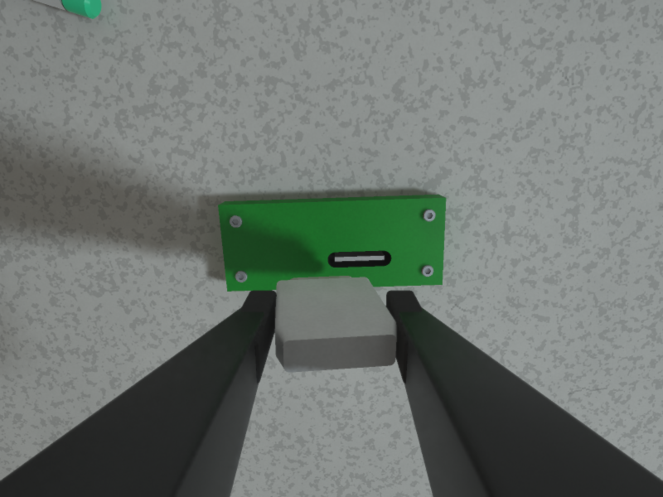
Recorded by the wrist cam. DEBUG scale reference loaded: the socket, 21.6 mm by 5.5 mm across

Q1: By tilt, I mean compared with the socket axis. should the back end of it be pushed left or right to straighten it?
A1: left
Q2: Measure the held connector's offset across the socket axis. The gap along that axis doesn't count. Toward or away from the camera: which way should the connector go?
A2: Toward the camera
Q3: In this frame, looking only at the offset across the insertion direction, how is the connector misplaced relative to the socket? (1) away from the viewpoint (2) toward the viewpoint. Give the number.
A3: 1
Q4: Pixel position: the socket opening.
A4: (359, 259)
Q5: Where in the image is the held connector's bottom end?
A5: (321, 283)
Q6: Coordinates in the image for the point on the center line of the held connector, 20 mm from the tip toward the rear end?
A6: (328, 309)
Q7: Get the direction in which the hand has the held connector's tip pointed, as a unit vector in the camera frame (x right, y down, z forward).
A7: [-0.12, -0.25, 0.96]
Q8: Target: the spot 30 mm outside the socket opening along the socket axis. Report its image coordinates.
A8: (367, 291)
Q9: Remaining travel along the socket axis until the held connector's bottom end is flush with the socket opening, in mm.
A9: 10.5 mm
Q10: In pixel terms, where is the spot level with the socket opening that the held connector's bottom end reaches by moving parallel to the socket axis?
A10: (321, 273)
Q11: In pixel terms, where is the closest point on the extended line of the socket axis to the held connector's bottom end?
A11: (361, 268)
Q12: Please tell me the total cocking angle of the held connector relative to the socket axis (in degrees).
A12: 7
